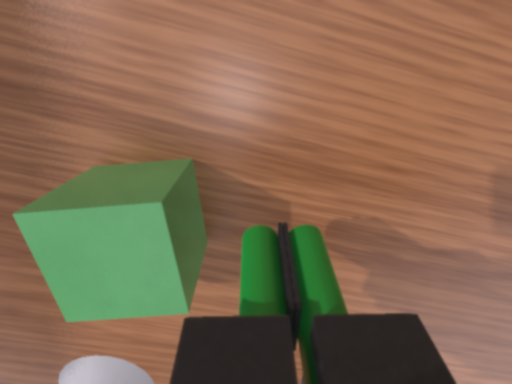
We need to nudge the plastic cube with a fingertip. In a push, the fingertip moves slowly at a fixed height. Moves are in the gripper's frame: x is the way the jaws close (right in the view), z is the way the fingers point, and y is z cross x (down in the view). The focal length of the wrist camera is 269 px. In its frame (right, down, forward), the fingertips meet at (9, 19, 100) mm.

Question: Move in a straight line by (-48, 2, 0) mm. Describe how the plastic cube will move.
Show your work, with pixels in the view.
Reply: The push goes from (281, 243) to (152, 250).
In the view, it goes mostly left.
The center of mass is at (135, 231). Projected to the push's height, it's at (118, 255).
The push's line passes through the center of mass.
Pushing left, through the center of mass, slides it with almost no turn.
Answer: It slides along with almost no turn.
